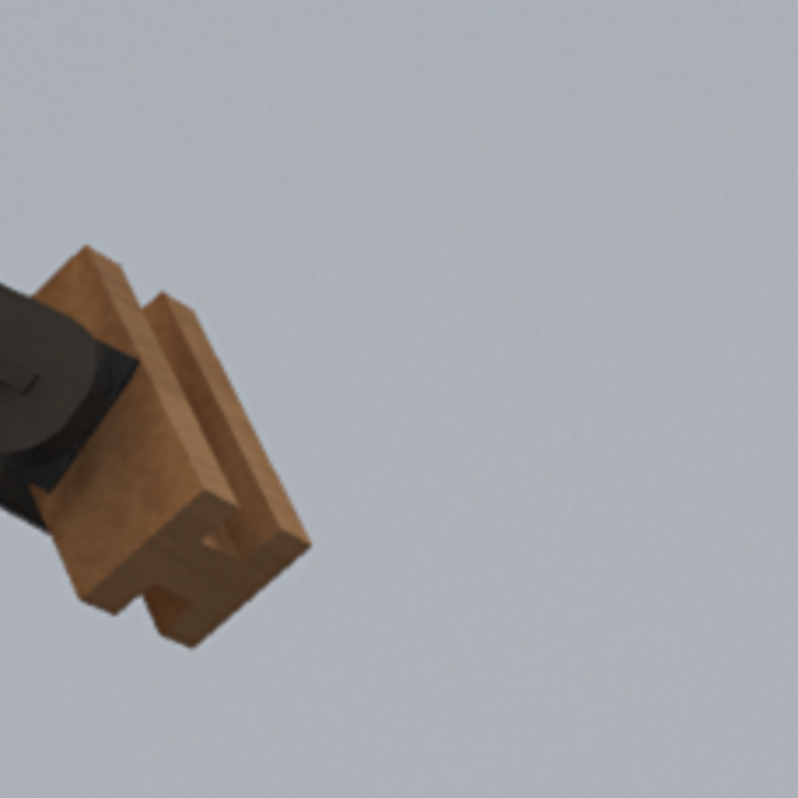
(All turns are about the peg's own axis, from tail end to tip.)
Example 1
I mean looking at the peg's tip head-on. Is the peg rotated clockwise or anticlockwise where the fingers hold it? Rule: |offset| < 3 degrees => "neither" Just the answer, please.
Anticlockwise

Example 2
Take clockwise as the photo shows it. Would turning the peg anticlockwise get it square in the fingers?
No

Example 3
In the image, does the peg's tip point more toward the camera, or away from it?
Toward

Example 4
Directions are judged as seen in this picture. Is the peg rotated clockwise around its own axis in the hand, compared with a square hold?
No

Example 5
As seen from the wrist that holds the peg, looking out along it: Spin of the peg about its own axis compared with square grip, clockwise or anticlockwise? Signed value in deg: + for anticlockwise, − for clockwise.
-13
